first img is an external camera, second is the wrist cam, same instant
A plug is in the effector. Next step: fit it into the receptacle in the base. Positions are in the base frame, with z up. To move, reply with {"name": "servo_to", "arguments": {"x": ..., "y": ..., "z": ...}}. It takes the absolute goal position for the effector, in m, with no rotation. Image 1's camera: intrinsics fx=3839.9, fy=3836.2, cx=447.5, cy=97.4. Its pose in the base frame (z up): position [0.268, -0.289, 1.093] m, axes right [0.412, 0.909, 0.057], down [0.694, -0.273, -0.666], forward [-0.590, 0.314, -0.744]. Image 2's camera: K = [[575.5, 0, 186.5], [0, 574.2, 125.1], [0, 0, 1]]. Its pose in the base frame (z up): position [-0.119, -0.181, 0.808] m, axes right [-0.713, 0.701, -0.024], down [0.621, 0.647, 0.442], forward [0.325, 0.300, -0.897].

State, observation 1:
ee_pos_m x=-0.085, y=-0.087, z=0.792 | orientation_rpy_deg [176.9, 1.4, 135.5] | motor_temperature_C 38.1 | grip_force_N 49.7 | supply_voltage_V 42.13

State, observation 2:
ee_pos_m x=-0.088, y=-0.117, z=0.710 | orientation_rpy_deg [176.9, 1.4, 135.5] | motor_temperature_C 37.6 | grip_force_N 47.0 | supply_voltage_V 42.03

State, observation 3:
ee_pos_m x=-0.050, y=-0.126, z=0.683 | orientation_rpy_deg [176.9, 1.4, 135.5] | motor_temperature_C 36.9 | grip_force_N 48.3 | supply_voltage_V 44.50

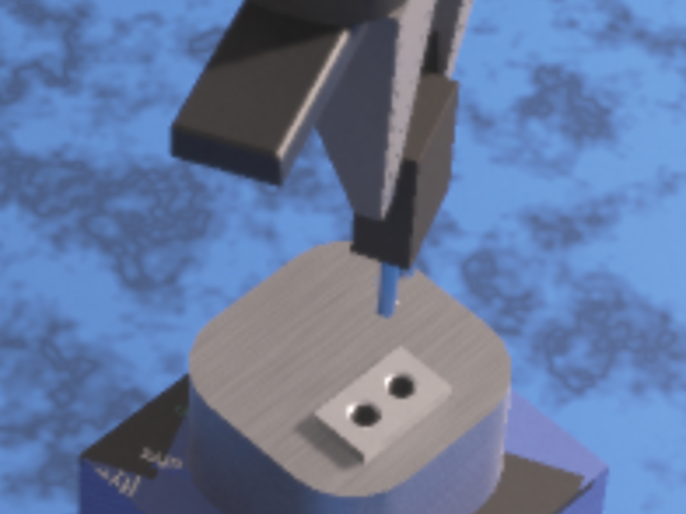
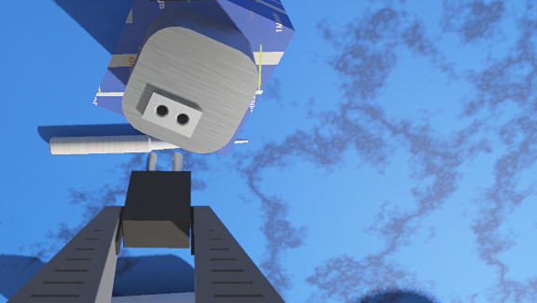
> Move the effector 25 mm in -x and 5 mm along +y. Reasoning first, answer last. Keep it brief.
Now at x=-0.050, y=-0.126, z=0.683
Move by x=-0.025, y=0.005, z=0.000
x: -0.050 - 0.025 = -0.075
y: -0.126 + 0.005 = -0.121
z: 0.683 + 0.000 = 0.683
Answer: {"name": "servo_to", "arguments": {"x": -0.075, "y": -0.121, "z": 0.683}}
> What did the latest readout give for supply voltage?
44.50 V
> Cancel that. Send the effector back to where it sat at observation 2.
{"name": "servo_to", "arguments": {"x": -0.088, "y": -0.117, "z": 0.710}}
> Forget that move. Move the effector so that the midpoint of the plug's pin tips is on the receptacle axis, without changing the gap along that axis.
{"name": "servo_to", "arguments": {"x": -0.051, "y": -0.126, "z": 0.683}}
